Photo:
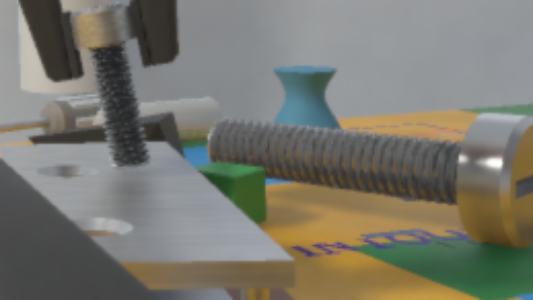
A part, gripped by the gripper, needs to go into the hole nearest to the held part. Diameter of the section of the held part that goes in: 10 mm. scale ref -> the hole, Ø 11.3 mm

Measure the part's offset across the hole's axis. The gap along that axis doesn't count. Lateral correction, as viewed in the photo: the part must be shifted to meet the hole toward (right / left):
Left
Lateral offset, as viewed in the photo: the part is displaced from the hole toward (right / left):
Right
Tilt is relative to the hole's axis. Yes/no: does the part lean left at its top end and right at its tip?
yes
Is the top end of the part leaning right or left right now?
Left
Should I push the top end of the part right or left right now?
Right
